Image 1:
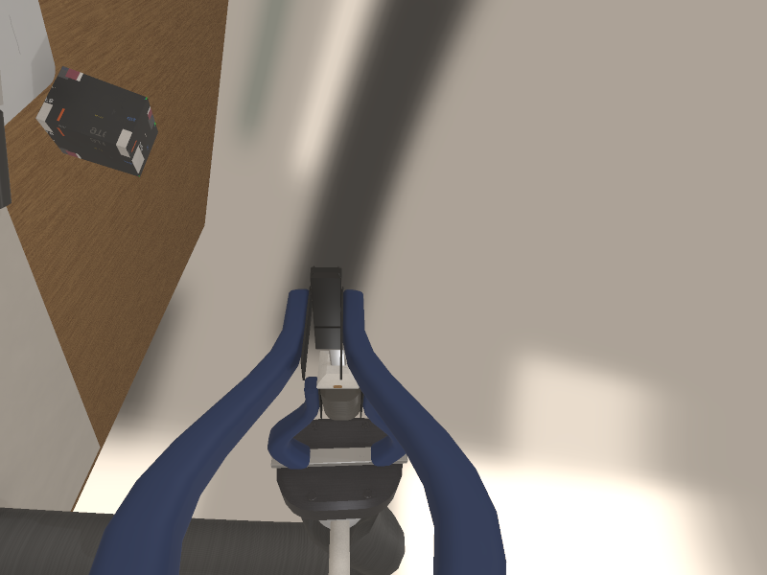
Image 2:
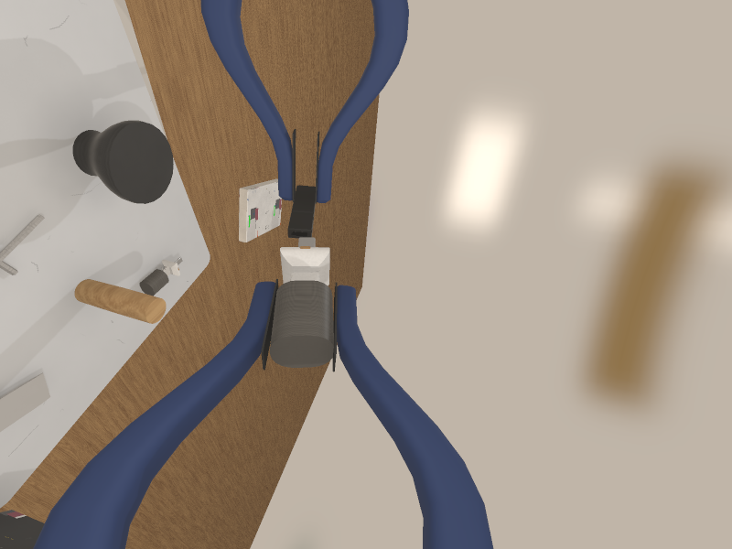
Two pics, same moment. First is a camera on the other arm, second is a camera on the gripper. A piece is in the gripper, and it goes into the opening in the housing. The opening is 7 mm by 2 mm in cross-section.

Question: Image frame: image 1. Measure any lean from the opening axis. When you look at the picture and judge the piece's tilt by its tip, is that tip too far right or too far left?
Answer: The tip is too far left.
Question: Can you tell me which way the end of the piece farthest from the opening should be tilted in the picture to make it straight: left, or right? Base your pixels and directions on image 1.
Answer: Left
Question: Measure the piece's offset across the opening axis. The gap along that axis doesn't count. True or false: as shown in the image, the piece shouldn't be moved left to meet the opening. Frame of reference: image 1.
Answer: False
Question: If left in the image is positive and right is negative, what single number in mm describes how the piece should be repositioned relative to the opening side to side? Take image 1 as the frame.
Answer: +3.2 mm
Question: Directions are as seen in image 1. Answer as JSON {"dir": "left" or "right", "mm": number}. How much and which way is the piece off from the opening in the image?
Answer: {"dir": "right", "mm": 3.2}
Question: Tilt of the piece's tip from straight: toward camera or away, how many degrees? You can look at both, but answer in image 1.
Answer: Toward, 3°
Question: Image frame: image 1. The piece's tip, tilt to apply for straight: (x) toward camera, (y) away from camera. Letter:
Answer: y
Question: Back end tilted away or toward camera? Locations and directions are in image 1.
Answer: away
